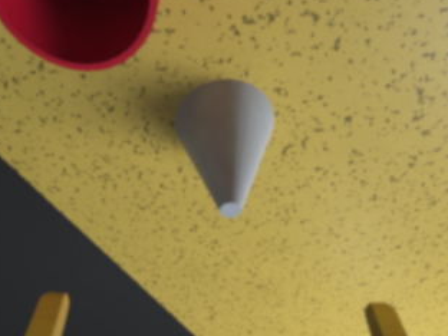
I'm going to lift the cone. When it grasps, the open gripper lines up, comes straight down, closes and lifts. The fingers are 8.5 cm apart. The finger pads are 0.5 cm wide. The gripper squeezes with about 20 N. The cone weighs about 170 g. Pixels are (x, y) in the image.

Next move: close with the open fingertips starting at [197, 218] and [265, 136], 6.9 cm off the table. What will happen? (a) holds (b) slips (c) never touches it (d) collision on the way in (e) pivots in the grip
a
